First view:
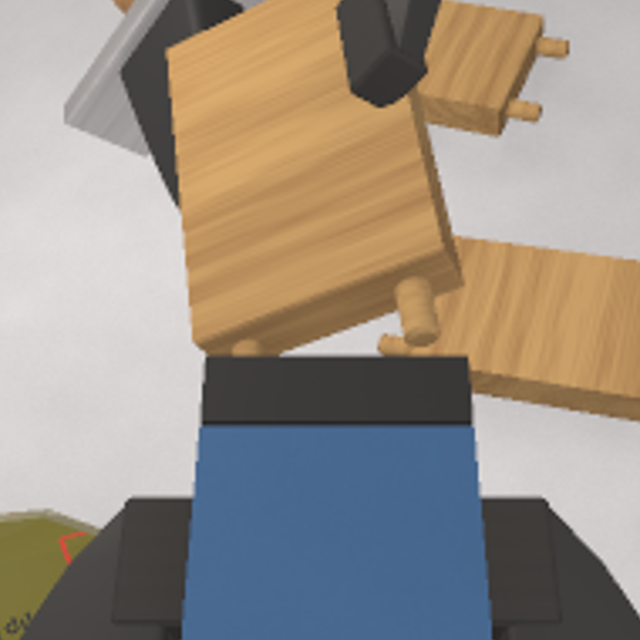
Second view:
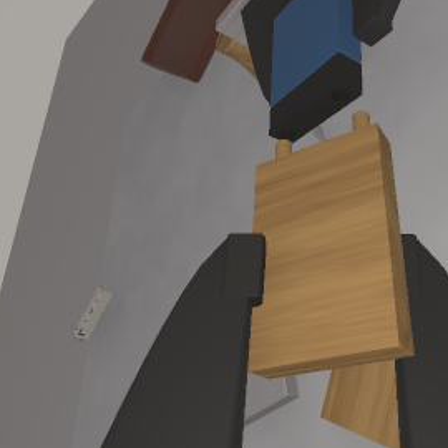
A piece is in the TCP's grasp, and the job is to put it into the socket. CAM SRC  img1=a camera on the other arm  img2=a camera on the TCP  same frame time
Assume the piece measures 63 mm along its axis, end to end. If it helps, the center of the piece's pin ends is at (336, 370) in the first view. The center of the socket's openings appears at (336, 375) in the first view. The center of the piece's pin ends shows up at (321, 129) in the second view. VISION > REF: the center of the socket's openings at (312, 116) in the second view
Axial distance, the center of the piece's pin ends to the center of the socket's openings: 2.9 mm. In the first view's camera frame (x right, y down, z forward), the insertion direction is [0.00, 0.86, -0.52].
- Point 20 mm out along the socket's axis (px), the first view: (336, 251)
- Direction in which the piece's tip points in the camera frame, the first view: [0.14, 0.89, -0.44]
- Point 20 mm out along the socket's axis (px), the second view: (312, 184)
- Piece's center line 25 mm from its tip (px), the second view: (323, 208)
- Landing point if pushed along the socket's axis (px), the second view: (321, 120)
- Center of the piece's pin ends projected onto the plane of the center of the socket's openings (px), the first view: (336, 389)
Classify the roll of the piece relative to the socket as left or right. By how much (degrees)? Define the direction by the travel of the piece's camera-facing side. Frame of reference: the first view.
24 degrees left
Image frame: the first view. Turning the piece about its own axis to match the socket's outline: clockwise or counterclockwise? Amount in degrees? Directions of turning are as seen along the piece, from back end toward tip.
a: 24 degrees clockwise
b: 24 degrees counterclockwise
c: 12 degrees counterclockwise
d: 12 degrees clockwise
b
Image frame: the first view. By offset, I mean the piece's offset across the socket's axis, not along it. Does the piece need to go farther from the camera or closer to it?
Closer to the camera, by 2.8 mm.
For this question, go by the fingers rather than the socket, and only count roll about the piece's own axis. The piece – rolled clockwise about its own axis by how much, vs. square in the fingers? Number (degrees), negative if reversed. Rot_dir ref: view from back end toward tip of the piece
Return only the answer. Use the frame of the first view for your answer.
-28
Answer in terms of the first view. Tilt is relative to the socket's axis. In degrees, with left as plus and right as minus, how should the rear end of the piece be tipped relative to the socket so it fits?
-8°
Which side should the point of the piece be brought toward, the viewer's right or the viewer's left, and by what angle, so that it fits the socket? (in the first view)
The viewer's left, 8°
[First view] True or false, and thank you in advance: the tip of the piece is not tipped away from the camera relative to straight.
False
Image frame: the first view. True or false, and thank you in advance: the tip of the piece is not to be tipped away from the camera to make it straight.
True
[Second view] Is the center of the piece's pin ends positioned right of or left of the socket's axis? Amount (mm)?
2.3 mm right
